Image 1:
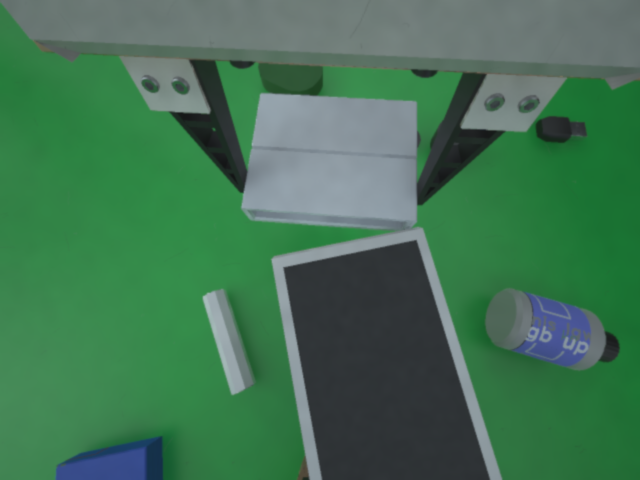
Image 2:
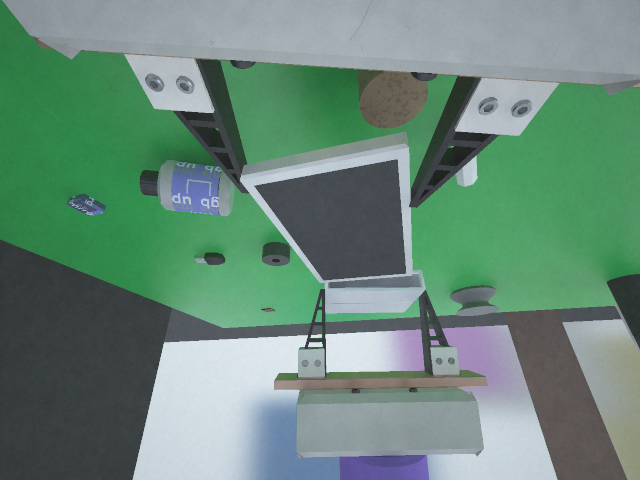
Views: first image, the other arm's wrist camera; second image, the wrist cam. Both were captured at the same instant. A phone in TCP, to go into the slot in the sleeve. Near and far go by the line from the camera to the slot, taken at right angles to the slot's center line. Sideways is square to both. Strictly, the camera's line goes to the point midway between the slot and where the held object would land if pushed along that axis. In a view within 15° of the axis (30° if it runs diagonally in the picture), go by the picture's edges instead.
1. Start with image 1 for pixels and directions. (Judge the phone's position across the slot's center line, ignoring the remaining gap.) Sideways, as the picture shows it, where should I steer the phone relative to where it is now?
Further left
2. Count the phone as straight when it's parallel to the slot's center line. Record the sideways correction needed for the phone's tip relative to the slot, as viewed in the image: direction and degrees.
Right, 17°
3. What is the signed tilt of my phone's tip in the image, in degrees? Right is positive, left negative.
-17°
